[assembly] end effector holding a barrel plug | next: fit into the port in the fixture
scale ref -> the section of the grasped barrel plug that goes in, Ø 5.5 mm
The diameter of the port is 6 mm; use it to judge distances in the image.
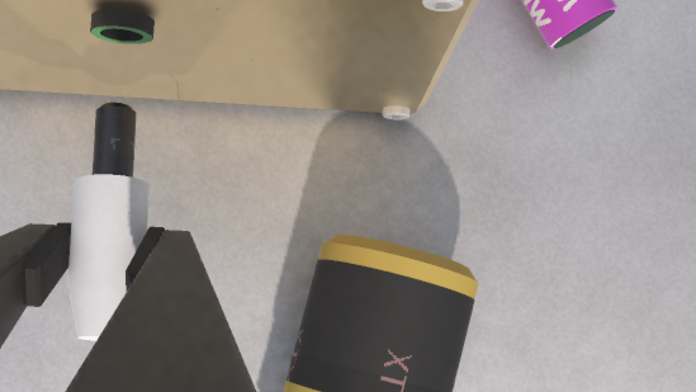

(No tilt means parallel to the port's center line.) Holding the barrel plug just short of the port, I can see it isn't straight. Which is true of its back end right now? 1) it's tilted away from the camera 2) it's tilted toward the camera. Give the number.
2
